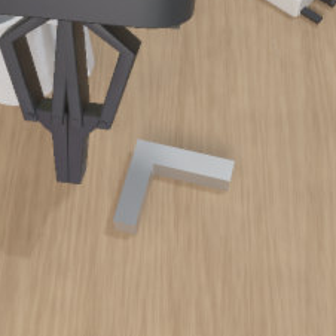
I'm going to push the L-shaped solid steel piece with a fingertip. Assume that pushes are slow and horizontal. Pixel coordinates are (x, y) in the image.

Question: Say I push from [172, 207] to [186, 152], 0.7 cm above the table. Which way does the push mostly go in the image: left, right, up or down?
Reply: up

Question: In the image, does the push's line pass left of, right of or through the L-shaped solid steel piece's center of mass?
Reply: Right of it

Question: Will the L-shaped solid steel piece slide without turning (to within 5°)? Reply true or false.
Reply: false
